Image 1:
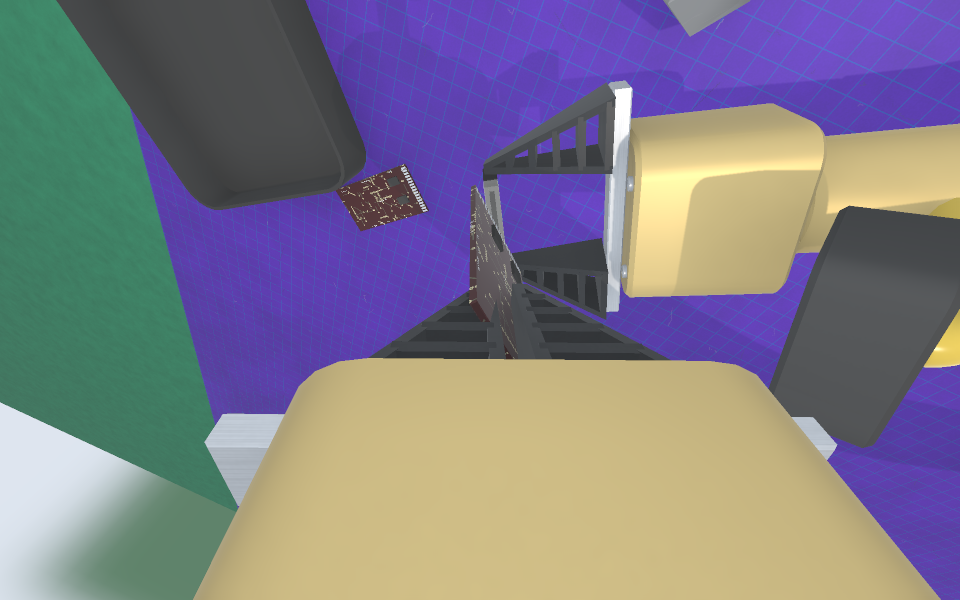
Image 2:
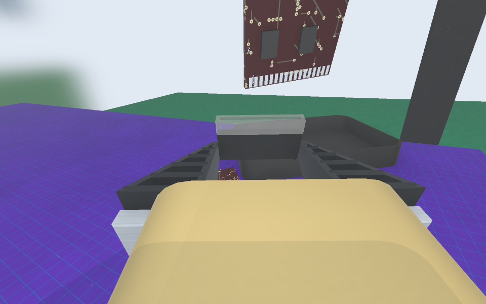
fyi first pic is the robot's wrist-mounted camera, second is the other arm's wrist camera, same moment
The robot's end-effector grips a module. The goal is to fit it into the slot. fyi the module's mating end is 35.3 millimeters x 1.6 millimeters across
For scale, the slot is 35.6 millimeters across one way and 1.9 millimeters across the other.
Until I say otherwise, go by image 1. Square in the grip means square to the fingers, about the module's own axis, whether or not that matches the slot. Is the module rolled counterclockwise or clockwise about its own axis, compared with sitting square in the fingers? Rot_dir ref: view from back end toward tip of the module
Counterclockwise
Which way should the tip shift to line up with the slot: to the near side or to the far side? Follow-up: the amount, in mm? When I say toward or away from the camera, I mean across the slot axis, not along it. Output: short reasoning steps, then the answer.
Image 1: tip at (497, 231), slot at (497, 236)
Image 2: tip at (288, 81), slot at (260, 118)
Let g be the gap along the axis, d the offset away from image 1's camera, and s the offset to the right in image 1
s ≈ 0.2 mm
In image 1 it looks -1.5 mm out along the axis: 0.43 g + 0.9 d = -1.5
In image 2 it looks 14.4 mm out along the axis: 0.83 g - 0.05 d - 0.55 s = 14.4
Solving: g = 16.9 mm, d = -9.7 mm
=> 9.7 mm to the far side
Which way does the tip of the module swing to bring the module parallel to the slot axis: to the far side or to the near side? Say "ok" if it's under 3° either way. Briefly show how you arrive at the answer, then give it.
If it were straight, the module would be seen about 25° from end-on
It's seen about 25° from end-on
Its back end leans 25 - 25 = 0°
=> ok
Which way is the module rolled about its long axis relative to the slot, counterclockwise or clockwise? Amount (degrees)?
19° counterclockwise
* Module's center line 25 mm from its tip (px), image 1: (501, 269)
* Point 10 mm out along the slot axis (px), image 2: (261, 97)
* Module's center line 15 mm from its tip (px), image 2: (294, 37)
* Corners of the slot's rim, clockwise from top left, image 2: (219, 117), (300, 116), (301, 118), (219, 119)
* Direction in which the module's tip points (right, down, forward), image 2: [0.01, 0.73, 0.68]
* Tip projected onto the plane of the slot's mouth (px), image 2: (282, 118)
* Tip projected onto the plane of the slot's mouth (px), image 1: (495, 212)
